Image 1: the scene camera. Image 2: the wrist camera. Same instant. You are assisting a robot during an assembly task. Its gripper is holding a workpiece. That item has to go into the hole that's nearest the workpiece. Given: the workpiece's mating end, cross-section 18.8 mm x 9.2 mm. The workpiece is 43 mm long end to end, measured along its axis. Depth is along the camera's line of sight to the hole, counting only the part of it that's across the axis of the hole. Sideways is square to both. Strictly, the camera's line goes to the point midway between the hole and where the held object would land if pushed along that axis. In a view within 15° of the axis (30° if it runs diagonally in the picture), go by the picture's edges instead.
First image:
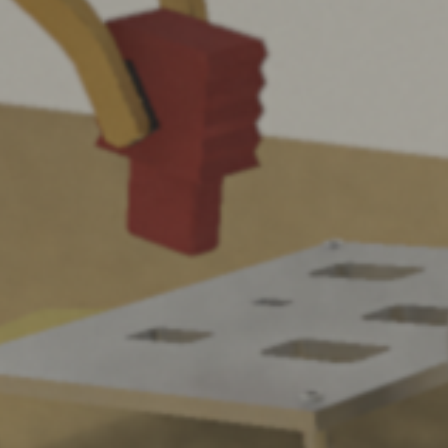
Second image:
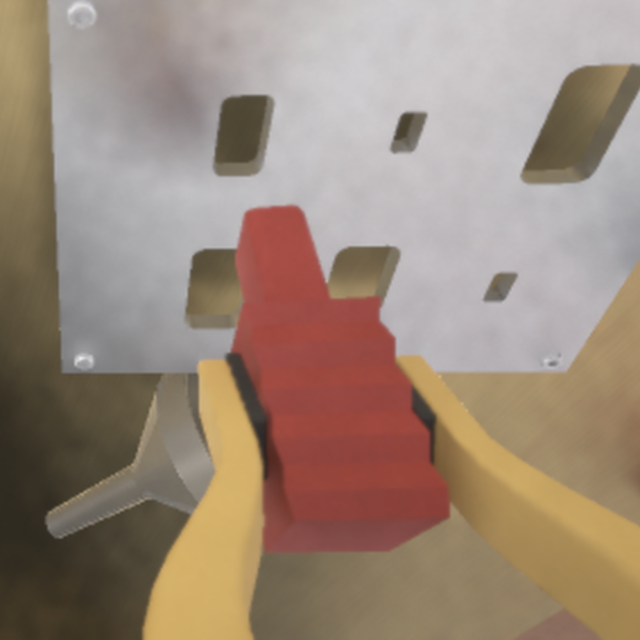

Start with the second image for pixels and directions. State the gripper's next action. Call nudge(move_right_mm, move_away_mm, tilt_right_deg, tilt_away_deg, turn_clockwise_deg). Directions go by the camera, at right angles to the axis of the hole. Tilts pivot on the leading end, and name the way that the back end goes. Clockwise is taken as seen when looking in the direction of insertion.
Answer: nudge(1.9, -4.2, 5, -14, 4)
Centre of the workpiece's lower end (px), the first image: [172, 240]
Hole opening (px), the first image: [170, 335]
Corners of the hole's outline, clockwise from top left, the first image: [121, 337], [155, 327], [220, 333], [186, 344]
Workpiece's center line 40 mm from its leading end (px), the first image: [183, 44]
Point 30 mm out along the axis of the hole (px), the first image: [149, 189]
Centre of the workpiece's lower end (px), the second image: [266, 234]
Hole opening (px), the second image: [242, 137]
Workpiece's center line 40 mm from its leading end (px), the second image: [339, 510]
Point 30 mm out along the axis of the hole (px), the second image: [289, 261]
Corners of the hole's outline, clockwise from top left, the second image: [222, 96], [276, 94], [261, 175], [211, 176]
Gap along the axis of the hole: 19.9 mm
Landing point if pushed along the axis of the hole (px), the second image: [238, 156]
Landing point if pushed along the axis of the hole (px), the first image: [185, 337]
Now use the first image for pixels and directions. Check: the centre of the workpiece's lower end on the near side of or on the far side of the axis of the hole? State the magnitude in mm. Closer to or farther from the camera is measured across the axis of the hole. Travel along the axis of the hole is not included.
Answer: Near side, 3.6 mm
